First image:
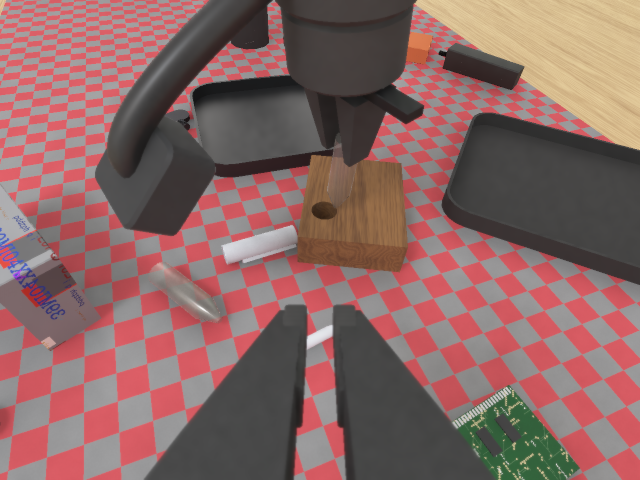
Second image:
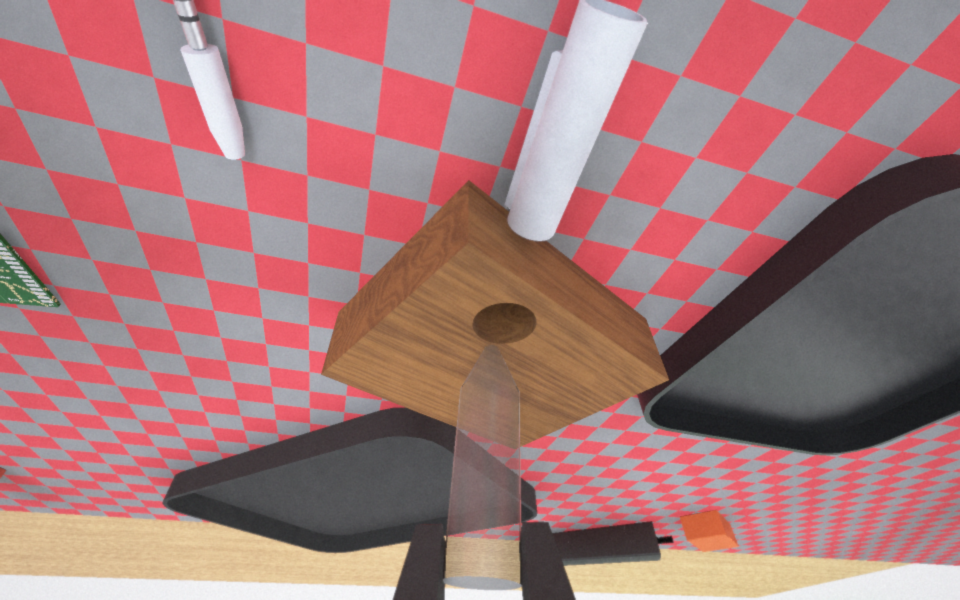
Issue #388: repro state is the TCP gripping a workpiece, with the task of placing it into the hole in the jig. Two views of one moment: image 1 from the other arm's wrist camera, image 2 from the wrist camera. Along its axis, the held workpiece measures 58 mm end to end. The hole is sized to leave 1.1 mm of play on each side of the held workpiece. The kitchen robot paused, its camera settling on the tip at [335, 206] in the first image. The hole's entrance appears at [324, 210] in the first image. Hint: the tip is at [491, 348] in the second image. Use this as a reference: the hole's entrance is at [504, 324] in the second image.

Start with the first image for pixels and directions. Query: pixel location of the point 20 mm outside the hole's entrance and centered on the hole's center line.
[326, 189]

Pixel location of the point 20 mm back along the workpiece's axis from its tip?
[340, 185]

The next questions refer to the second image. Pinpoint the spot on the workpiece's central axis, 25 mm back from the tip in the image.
[488, 429]

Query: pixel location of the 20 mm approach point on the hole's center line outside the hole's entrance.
[508, 385]

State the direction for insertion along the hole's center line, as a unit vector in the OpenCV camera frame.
[-0.02, -0.73, 0.68]

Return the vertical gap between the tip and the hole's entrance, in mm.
3

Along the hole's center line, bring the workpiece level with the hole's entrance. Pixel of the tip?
[491, 340]

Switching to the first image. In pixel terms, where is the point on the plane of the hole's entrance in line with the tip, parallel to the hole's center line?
[335, 209]

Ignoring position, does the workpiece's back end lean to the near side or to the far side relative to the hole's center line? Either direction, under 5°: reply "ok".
ok

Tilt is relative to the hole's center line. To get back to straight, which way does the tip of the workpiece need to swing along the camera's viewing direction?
Toward the camera

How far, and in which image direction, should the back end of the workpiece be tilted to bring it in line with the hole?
3.4° to the left

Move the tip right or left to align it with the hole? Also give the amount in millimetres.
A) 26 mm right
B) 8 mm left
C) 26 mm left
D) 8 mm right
B

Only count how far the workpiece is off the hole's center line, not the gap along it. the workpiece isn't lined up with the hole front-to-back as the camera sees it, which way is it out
back, away from the camera

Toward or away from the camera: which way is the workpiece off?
Away from the camera
